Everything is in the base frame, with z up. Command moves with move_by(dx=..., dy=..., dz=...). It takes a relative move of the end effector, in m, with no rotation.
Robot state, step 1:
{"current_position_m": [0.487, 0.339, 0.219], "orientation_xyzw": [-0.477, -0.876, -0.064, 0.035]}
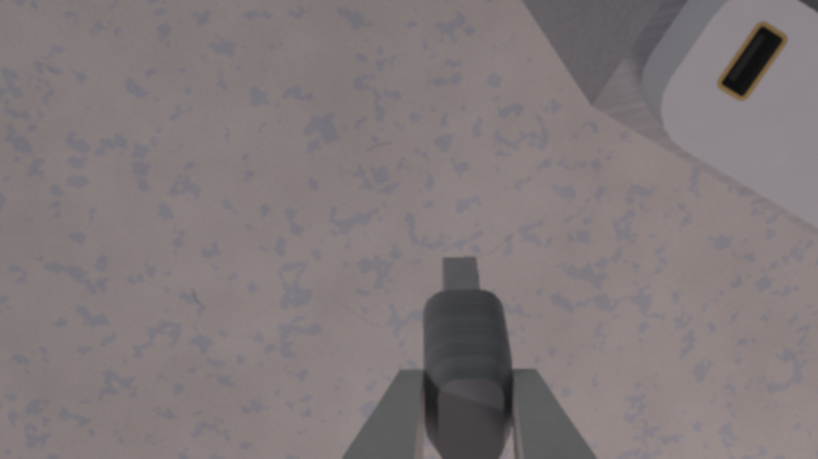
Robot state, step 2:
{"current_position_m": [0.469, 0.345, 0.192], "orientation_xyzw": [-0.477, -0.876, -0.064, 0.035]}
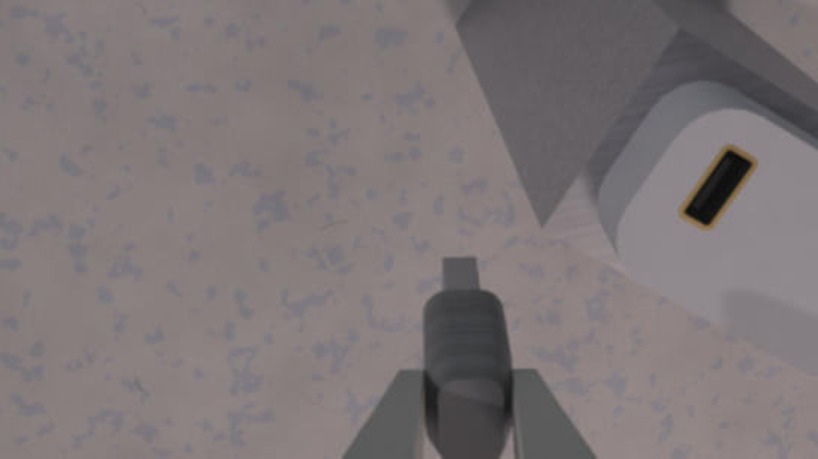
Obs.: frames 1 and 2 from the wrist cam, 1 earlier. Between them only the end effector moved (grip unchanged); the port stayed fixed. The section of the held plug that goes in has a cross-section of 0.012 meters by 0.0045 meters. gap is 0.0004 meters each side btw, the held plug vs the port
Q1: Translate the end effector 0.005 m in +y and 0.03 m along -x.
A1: move_by(dx=-0.030, dy=0.005, dz=0.000)
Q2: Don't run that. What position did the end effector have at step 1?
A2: [0.487, 0.339, 0.219]
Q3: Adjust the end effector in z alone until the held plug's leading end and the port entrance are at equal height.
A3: move_by(dx=0.000, dy=0.000, dz=-0.031)
